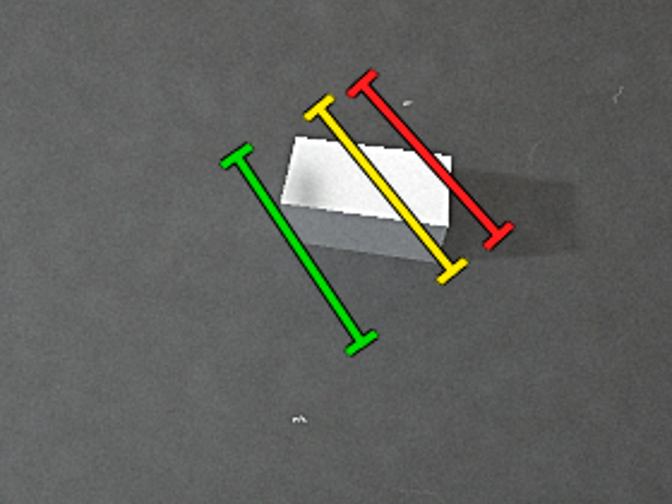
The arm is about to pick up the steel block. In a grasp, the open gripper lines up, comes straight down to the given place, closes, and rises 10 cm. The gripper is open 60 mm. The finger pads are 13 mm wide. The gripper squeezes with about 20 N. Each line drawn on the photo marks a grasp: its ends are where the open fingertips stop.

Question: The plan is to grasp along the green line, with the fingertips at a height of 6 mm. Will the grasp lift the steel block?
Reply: No
